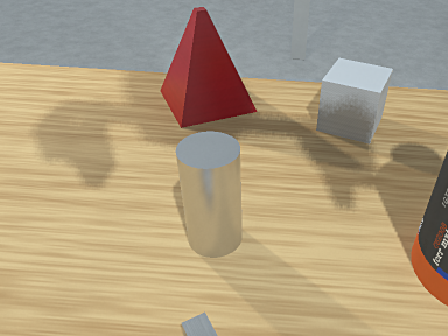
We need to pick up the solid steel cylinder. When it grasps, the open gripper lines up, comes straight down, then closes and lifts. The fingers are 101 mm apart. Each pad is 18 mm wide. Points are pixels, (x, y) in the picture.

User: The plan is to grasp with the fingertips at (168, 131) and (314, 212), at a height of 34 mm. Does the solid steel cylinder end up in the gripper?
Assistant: No
